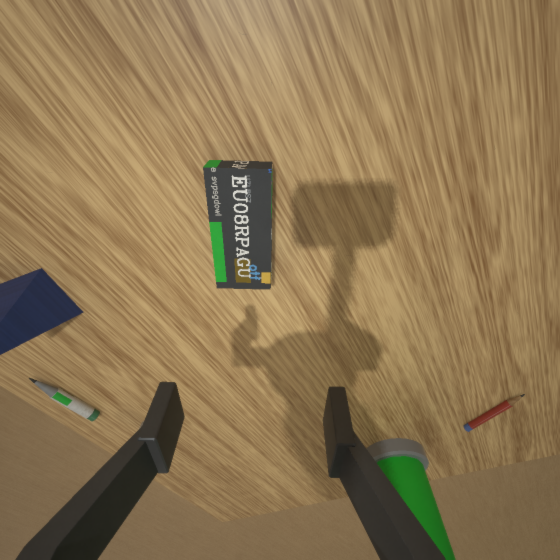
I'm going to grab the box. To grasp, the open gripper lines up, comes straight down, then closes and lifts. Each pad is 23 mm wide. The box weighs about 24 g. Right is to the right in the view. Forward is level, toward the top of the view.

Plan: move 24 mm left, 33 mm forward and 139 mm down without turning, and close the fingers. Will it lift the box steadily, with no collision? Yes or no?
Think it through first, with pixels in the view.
Open fingertips: [192, 211] and [276, 213]
Their height above the table: 12 mm
Way in: clear.
The fingers overlap it by 8 mm from their tips.
Width at the pads: 46 mm
Once gripped, the pads press on it head-on.
Weight: about 24 g
Center of mass: [242, 230], 15 mm horizontally from the middle of where it's gripped
The pads can hold that.
Answer: Yes
